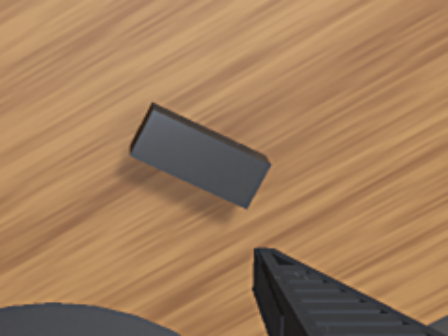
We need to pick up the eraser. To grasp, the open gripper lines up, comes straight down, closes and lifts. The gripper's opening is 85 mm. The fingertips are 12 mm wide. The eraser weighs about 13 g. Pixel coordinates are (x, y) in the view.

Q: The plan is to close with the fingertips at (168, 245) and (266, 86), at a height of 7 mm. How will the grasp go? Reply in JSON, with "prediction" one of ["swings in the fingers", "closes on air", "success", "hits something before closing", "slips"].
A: {"prediction": "success"}
